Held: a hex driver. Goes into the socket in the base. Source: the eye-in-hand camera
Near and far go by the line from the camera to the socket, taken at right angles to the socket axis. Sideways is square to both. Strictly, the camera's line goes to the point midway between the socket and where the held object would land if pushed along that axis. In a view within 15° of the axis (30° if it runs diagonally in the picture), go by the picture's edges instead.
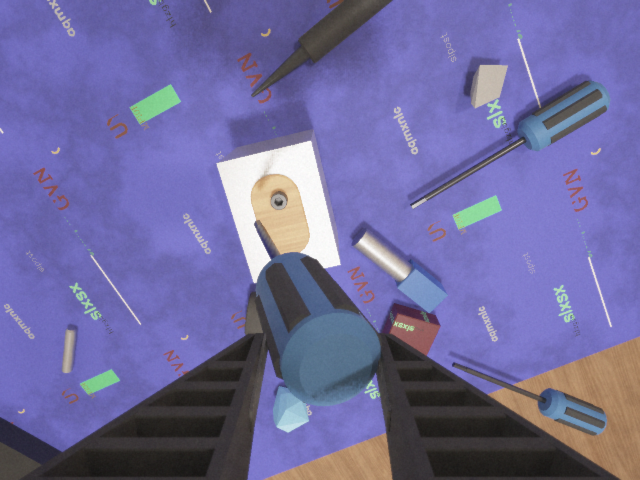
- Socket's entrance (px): [278, 202]
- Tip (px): [257, 223]
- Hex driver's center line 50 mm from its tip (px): [274, 255]
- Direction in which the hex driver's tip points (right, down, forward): [-0.25, -0.26, 0.93]
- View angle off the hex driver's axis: 15°
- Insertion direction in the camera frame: [0.01, -0.34, 0.94]
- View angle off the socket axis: 16°
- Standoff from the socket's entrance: 27.5 mm
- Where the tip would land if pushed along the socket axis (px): [265, 207]
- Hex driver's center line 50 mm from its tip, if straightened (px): [237, 267]
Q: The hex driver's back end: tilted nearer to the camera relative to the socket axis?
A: Yes
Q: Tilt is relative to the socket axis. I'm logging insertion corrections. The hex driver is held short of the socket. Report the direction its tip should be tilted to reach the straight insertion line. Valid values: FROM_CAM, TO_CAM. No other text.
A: TO_CAM
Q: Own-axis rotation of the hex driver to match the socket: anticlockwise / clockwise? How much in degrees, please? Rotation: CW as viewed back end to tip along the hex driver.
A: Can't tell exactly from this view: somewhere between 6° anticlockwise and 37° anticlockwise. I'd look again from closer, or from another side.
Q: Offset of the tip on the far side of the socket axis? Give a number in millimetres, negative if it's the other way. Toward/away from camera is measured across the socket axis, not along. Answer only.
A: +5.5
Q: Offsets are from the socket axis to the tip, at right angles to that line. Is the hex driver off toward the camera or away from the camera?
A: away from the camera
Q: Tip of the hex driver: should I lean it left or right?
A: Right.
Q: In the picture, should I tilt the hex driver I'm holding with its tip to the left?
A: No
